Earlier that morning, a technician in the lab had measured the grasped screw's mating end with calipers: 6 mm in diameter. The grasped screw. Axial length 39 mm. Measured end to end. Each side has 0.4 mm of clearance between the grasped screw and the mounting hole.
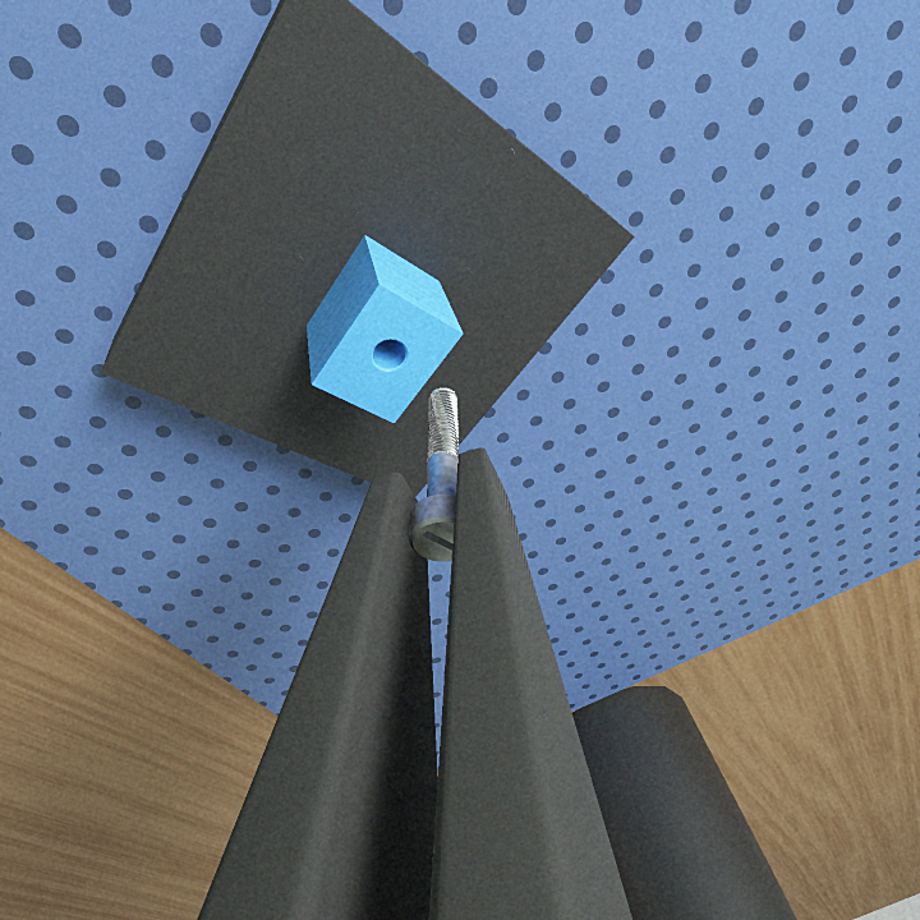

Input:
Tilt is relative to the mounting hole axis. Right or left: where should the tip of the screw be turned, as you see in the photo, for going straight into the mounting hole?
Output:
left
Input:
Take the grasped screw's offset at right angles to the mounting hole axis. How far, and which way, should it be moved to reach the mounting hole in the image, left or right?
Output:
8 mm left
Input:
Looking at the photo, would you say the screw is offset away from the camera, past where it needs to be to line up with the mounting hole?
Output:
Yes
